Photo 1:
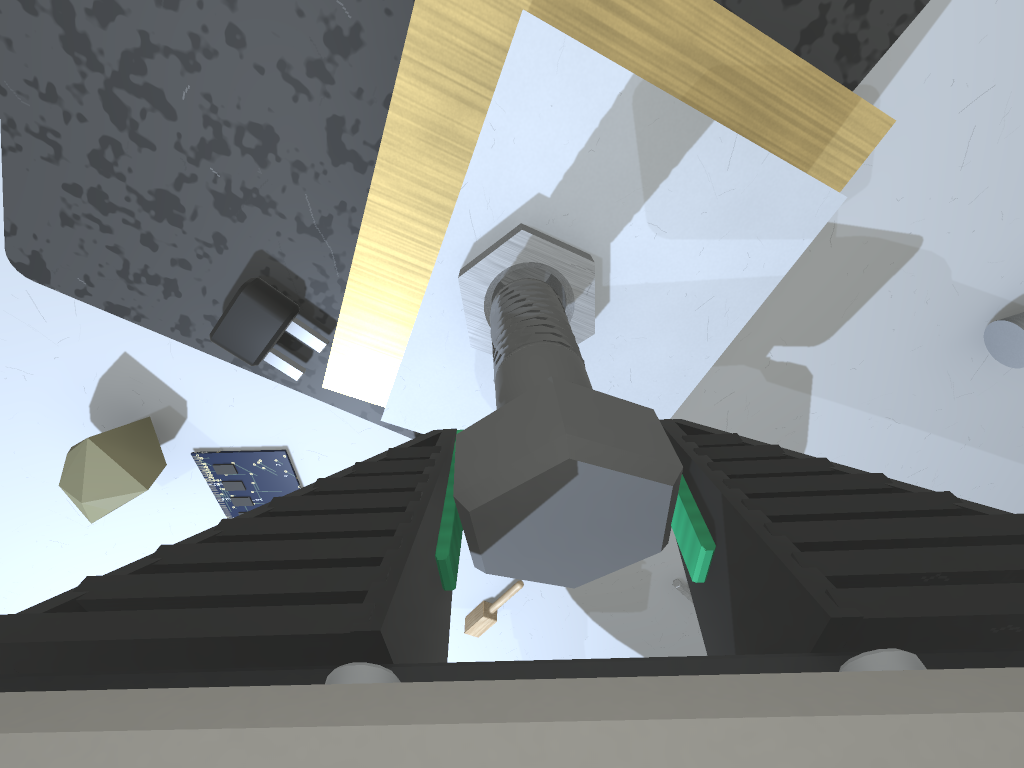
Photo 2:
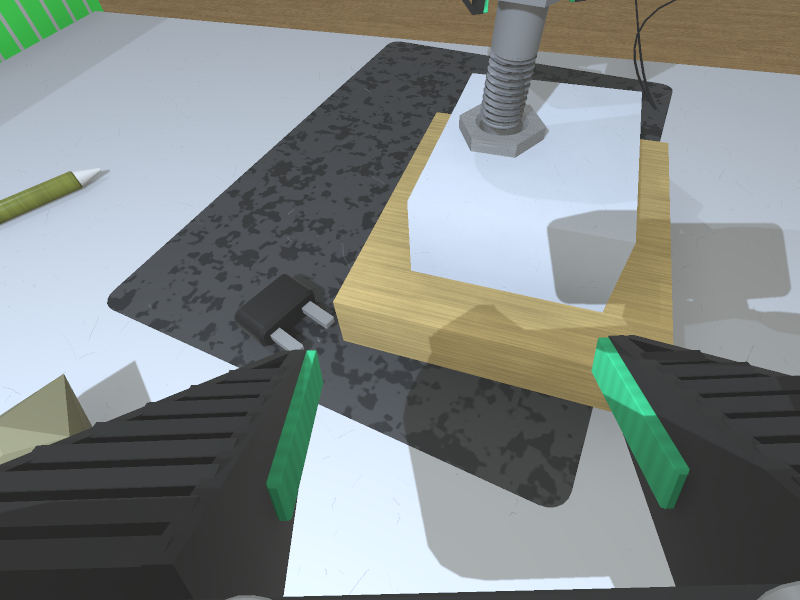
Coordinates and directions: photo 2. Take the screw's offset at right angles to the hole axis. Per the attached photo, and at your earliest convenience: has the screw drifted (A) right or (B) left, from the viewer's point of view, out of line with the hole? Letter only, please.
B

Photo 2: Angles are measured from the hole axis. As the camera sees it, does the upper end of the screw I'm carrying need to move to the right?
No

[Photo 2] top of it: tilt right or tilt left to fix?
left

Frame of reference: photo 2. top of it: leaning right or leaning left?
right

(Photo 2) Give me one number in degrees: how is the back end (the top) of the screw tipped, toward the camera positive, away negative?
+3°
